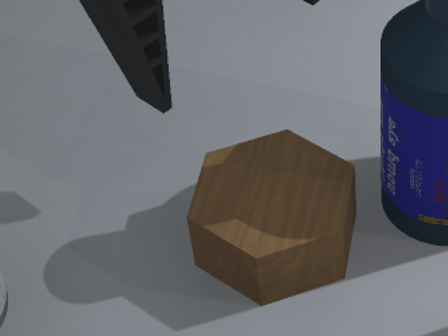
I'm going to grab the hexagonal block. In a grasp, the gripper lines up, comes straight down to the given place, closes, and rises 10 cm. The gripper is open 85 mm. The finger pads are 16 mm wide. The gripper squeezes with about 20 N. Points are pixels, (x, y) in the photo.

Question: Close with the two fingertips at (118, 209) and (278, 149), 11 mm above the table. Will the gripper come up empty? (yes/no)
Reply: yes
